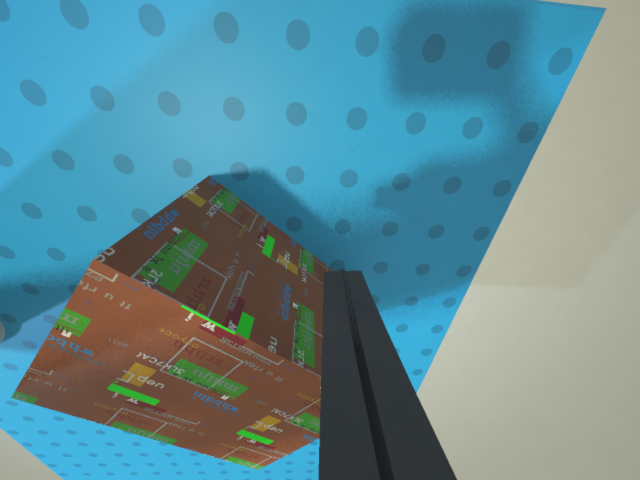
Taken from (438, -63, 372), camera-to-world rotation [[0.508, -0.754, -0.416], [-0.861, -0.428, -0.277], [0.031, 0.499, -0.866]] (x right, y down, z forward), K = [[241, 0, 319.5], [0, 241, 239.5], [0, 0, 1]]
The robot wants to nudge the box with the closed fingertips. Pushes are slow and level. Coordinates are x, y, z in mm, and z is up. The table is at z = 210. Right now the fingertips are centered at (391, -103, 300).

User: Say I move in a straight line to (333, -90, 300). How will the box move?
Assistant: It slides along with almost no turn.

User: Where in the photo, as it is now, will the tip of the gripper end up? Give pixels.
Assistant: (250, 356)

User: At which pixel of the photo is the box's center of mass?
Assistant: (233, 323)
